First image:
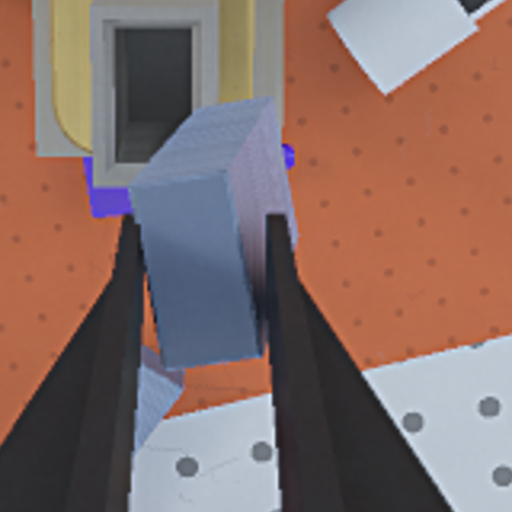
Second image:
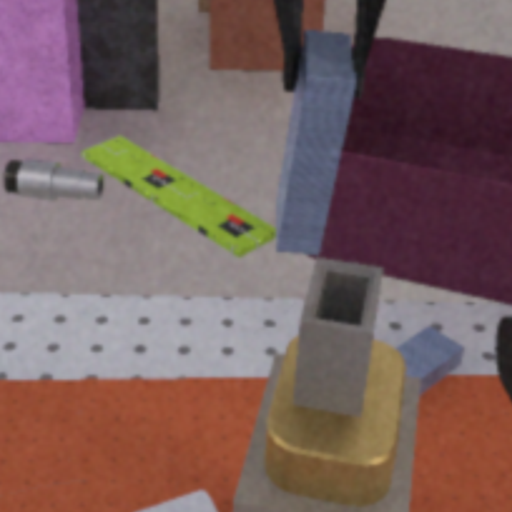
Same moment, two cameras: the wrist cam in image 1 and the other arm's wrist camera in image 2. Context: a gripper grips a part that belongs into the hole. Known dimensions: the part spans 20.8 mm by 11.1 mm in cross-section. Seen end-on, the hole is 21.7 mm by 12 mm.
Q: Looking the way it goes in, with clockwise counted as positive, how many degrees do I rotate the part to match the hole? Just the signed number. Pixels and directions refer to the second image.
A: +11

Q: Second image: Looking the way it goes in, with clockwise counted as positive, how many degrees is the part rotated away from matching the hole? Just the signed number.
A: -11

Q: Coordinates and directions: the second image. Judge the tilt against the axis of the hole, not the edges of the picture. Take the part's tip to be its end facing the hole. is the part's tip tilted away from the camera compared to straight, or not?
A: yes

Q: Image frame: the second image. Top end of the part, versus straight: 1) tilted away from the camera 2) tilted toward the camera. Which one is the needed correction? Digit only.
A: 1

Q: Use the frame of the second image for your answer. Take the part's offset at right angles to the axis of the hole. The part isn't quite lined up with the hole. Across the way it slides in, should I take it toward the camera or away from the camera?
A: toward

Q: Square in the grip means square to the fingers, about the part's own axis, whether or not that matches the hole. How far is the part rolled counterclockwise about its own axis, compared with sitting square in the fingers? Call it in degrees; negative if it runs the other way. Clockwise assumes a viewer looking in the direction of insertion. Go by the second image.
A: 11

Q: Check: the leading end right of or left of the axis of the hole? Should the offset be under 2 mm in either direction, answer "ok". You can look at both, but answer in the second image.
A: Left

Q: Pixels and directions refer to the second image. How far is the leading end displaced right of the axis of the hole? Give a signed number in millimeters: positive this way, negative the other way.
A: -14

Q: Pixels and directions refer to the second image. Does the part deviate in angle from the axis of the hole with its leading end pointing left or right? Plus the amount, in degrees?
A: Left, 5 degrees
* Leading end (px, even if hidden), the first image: [248, 171]
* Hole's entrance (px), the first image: [152, 98]
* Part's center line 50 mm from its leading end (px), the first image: [201, 259]
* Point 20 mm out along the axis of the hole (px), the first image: [142, 137]
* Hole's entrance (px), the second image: [343, 293]
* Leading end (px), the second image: [296, 227]
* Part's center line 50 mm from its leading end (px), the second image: [326, 73]
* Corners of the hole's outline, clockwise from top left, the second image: [326, 266], [369, 273], [361, 322], [314, 314]
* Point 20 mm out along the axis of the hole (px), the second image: [350, 232]
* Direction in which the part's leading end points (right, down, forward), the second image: [-0.08, 0.75, 0.66]
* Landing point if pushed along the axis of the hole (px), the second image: [293, 270]
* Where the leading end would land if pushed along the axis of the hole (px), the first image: [248, 141]
